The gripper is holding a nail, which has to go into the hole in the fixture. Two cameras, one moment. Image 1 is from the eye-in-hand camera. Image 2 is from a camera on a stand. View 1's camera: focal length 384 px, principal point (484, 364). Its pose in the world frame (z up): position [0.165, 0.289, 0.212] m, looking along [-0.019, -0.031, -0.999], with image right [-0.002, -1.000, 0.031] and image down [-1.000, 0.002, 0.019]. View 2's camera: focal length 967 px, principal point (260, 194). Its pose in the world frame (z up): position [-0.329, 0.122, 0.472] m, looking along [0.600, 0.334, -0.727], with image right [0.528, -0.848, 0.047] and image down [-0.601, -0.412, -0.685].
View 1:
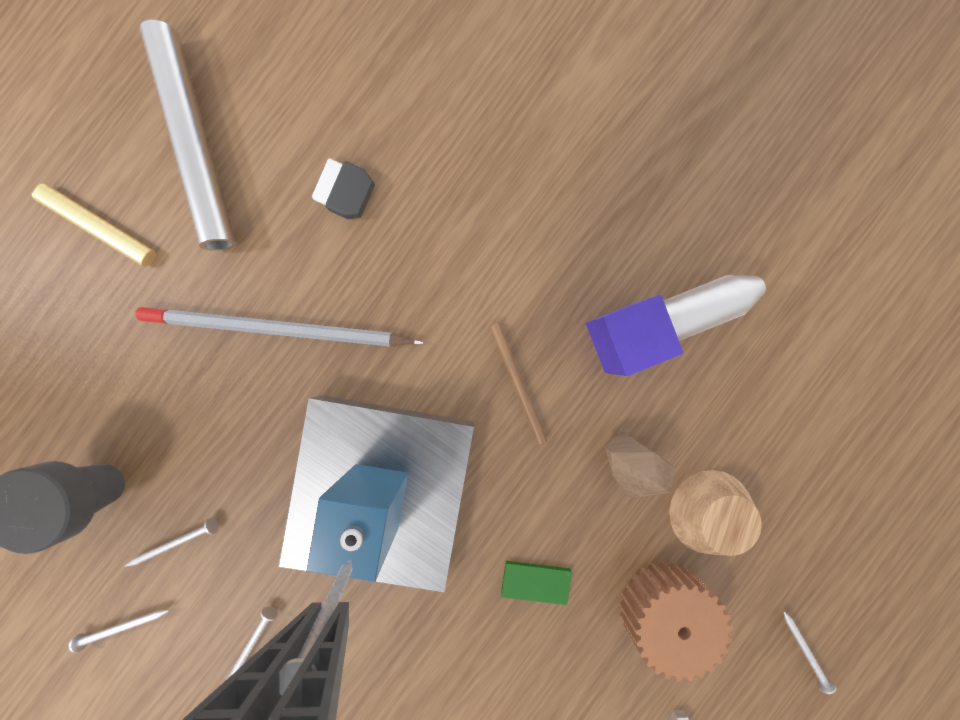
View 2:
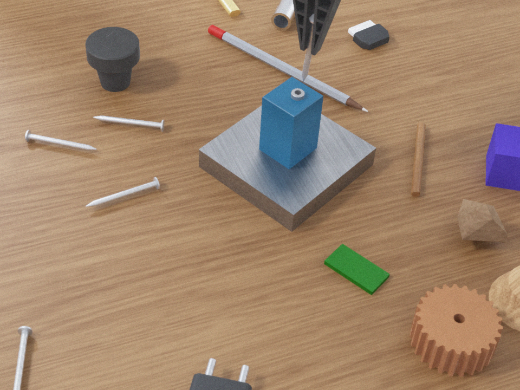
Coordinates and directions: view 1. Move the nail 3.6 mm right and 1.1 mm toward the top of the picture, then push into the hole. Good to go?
Not yet. That move goes the wrong way. Swing the nail's tail end 5° left, pivoting on its tip. Shift the nail 3.6 mm left and 1.1 mm toward the top of the picture. Then guide it straight in.
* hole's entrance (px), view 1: (350, 540)
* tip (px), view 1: (350, 559)
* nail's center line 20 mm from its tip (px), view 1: (334, 595)
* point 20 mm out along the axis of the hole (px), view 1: (331, 569)
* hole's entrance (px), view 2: (297, 92)
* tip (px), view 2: (303, 81)
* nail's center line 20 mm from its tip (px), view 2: (308, 57)
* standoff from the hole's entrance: 11.8 mm
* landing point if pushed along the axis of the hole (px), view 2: (301, 95)
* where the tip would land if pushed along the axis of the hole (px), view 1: (360, 543)

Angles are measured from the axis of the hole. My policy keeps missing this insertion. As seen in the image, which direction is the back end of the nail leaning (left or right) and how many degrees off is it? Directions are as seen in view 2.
Right, 4 degrees

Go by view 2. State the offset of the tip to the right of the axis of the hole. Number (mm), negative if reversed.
2.7

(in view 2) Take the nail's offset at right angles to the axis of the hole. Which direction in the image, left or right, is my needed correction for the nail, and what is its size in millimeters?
Left, 2.7 mm
